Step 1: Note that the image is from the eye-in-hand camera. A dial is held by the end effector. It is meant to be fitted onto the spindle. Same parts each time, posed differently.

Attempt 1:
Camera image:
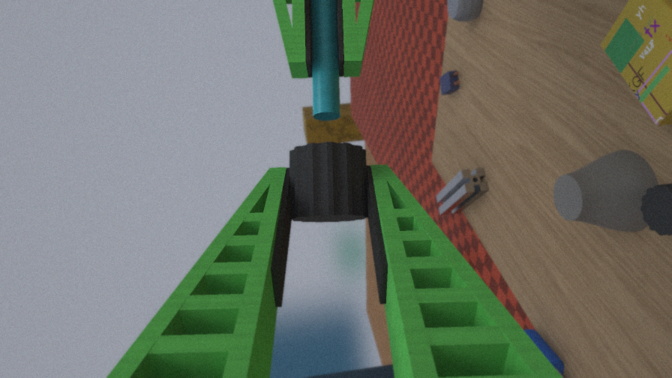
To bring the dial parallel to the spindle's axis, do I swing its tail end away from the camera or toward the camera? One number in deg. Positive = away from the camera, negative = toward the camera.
0

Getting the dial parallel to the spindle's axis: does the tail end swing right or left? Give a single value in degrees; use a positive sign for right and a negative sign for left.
0
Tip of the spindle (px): (326, 116)
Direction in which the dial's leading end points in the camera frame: [-0.03, -0.99, 0.16]

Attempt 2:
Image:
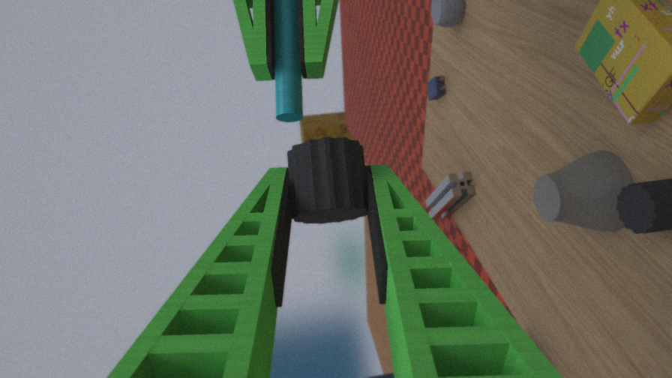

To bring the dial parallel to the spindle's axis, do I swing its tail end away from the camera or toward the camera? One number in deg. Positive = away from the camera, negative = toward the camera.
4

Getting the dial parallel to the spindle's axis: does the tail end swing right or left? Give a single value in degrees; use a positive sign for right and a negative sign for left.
-3
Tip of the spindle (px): (289, 117)
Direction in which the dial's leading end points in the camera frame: [-0.10, -0.96, 0.25]

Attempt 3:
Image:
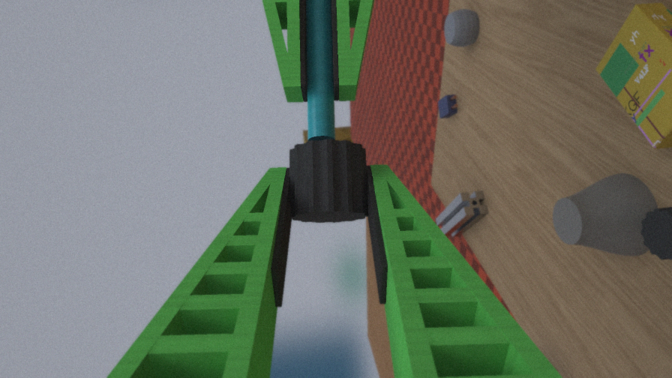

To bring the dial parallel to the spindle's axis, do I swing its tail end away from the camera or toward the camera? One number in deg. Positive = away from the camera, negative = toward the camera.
0

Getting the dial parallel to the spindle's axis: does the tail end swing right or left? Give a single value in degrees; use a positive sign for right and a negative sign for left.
0
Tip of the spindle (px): (321, 140)
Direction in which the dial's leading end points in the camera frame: [-0.03, -0.98, 0.21]

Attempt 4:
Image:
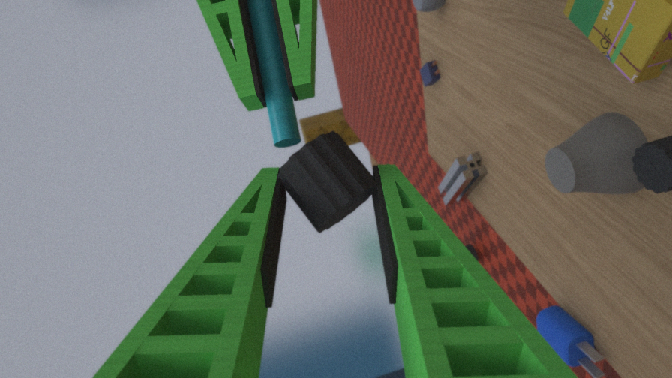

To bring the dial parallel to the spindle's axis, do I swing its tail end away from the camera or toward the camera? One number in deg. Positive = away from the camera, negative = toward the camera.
4

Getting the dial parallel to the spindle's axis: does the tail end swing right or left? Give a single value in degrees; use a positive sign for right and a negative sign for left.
-26
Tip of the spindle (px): (287, 143)
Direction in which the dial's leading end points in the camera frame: [-0.61, -0.77, 0.19]

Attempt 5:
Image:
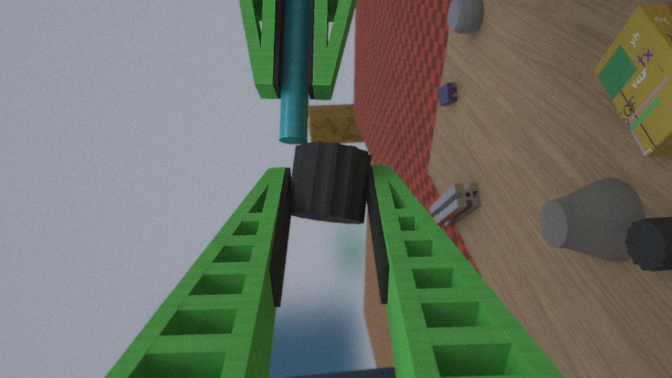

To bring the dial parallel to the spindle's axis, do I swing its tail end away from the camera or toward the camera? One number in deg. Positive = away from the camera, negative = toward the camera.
-1

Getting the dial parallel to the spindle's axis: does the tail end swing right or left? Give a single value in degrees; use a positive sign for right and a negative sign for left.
6
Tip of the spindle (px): (293, 140)
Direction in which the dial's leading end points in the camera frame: [0.12, -0.98, 0.15]

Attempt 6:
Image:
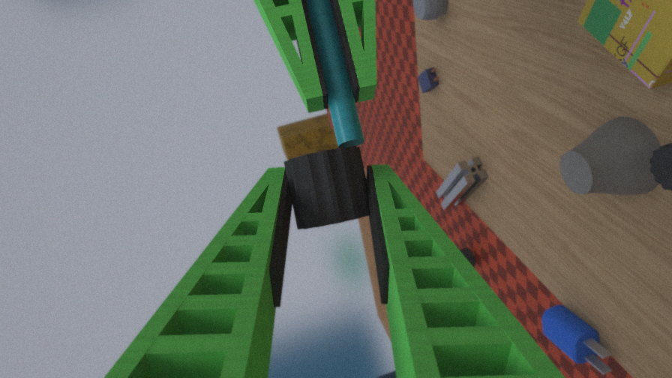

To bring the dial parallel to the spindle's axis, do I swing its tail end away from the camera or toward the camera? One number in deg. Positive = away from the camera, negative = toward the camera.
-10

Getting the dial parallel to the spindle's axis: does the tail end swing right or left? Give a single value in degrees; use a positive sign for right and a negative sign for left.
1
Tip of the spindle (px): (351, 143)
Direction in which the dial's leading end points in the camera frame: [-0.20, -0.98, 0.01]

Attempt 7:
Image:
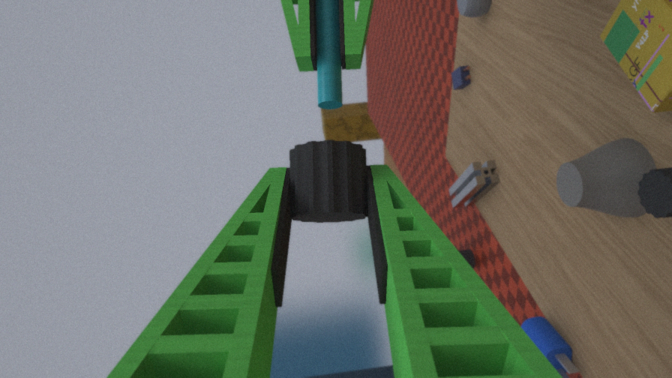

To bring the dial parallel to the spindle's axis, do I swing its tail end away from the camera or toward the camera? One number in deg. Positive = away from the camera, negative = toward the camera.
2

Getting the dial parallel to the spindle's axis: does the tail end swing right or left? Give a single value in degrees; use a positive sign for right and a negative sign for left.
0
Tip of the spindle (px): (330, 105)
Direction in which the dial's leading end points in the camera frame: [-0.03, -0.98, 0.20]

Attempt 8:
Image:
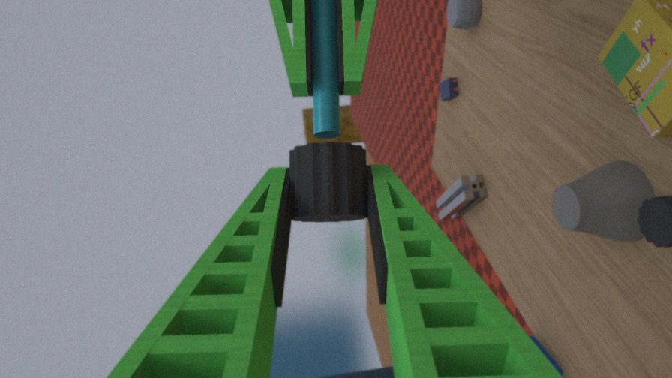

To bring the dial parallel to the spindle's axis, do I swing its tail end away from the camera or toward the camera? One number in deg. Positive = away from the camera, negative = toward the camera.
0

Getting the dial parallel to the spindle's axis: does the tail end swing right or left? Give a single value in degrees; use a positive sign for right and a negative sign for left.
0
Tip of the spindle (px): (327, 135)
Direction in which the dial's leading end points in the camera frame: [-0.03, -0.99, 0.16]
